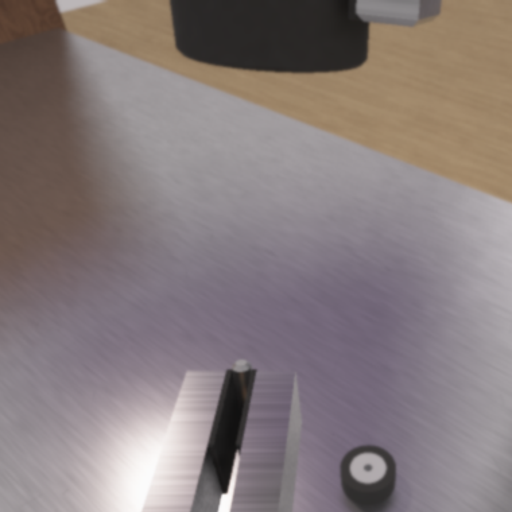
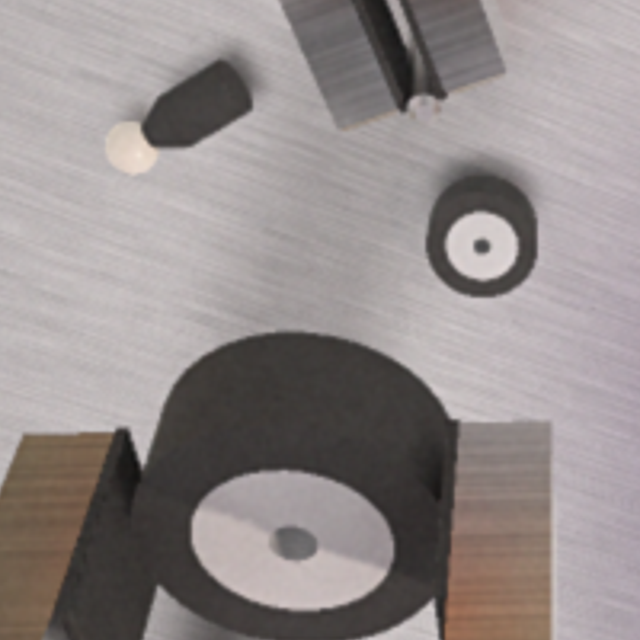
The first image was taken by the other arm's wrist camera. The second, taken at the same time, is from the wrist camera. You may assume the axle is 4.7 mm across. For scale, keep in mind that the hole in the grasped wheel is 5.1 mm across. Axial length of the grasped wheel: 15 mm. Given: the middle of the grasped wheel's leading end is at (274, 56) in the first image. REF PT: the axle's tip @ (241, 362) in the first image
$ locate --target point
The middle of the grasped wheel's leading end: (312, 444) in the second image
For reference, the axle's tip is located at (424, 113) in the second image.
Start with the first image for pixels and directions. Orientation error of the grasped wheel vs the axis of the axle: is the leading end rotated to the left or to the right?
left

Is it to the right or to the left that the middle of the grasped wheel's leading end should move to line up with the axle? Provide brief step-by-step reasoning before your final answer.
Leading end at (274, 56), axle at (241, 362)
Gap along the axis ≈ 62.5 mm
Pushed straight on, it lands at (300, 360)
Its miss has a component of 59.3 px to the right
Scale that way ≈ 4.23 px/mm
Offset = 59.3 / 4.23 = 14.0 mm
So: left

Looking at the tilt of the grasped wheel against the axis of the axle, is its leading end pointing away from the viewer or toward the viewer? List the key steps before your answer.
If it were straight, the grasped wheel would be seen about 85° from end-on
It's seen about 82° from end-on
Its rear end leans 85 - 82 = 3° toward the viewer, so its leading end points away from the viewer
So: away

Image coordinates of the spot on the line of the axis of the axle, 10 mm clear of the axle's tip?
(235, 325)

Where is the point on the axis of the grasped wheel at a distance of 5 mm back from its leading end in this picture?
(273, 21)

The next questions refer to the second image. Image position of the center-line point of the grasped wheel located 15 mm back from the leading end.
(293, 542)

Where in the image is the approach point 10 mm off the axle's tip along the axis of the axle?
(424, 150)

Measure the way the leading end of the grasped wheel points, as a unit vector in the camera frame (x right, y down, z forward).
[-0.02, -0.69, 0.73]

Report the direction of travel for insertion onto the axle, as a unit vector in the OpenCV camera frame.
[-0.09, -0.70, 0.71]

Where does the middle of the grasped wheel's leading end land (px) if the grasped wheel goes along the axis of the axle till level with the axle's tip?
(335, 149)

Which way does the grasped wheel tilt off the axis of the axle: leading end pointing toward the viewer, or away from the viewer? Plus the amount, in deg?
away, 1°
